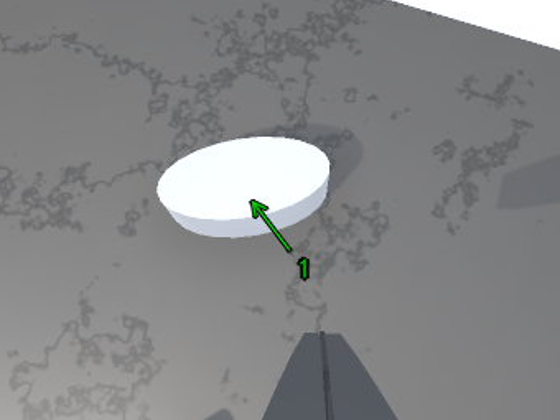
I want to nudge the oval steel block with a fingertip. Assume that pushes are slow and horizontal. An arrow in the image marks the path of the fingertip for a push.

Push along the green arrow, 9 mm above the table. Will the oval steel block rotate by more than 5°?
No

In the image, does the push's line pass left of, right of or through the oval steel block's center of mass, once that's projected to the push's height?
Through it

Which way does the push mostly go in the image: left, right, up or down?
up

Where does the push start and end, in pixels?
From [289, 250] to [252, 202]
